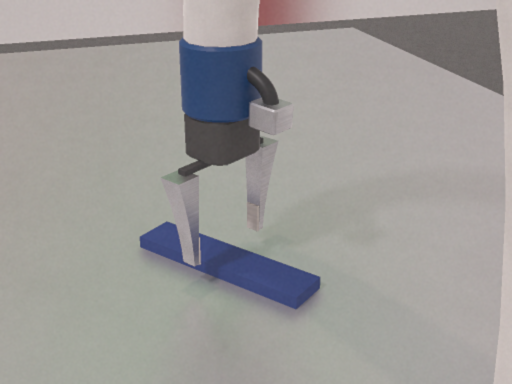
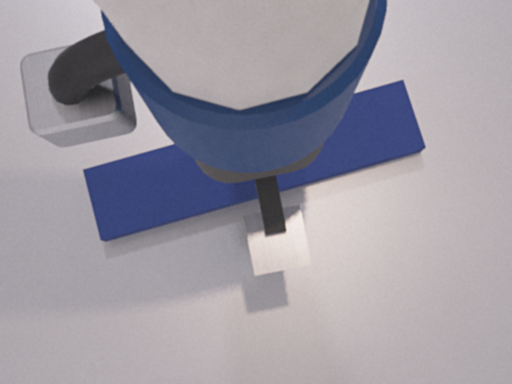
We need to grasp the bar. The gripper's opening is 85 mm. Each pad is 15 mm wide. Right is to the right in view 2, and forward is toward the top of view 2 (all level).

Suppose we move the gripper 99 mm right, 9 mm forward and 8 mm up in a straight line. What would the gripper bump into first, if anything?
Nothing
